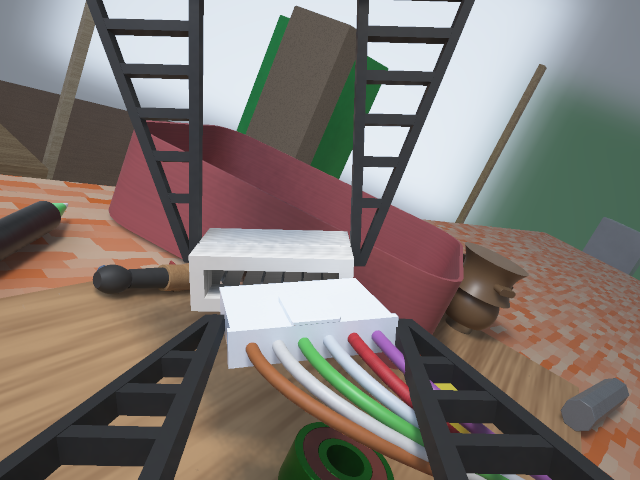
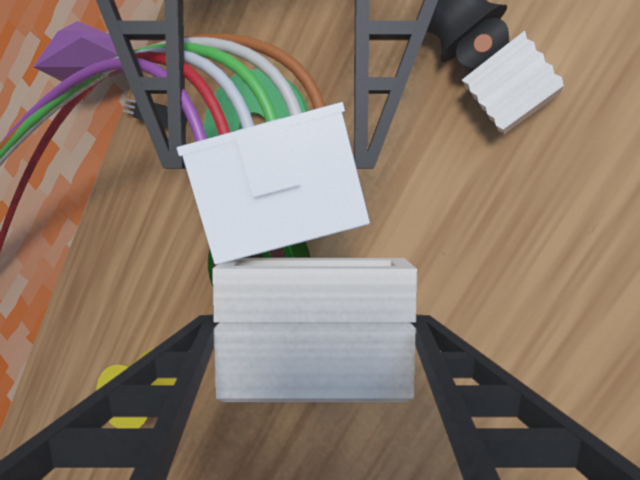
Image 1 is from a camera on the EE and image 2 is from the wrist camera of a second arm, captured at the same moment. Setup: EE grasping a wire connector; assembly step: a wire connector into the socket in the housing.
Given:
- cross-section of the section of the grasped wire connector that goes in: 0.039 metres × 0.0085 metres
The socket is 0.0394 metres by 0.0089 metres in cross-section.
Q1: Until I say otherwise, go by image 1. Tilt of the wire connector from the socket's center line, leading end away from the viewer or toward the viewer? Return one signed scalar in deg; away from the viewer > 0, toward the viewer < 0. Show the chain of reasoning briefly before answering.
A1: Leading end at (289, 296)
20 mm back along its center line: (306, 325)
If it were straight, that would be at (285, 326)
The difference has a component of 3.8 px toward the viewer
At about 3.69 px/mm, that's 3.8 / 3.69 = 1.0 mm
Its rear end leans asin(1.0 / 20) = 3° that way, so its leading end points away from the viewer
Answer: 3
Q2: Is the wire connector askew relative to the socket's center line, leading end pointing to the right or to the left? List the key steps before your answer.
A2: Leading end at (289, 296)
20 mm back along its center line: (306, 325)
If it were straight, that would be at (285, 326)
The difference has a component of 20.4 px to the right
At about 4.03 px/mm, that's 20.4 / 4.03 = 5.1 mm
Its rear end leans asin(5.1 / 20) = 15° that way, so its leading end points to the left
Answer: left
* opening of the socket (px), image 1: (271, 285)
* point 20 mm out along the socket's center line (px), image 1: (265, 313)
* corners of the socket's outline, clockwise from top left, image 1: (203, 269), (339, 273), (337, 301), (204, 298)
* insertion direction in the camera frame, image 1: [0.00, -0.28, 0.96]
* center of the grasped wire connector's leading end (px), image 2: (292, 242)
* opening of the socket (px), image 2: (314, 263)
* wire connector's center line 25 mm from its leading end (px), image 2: (266, 144)
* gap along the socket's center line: 5.1 mm
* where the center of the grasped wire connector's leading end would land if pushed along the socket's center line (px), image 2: (292, 262)
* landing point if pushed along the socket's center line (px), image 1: (290, 289)
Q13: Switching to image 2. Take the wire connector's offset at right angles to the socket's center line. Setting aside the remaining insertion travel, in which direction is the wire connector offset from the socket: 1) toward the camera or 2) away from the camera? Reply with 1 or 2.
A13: 2
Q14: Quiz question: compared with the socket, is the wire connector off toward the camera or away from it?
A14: Away from it
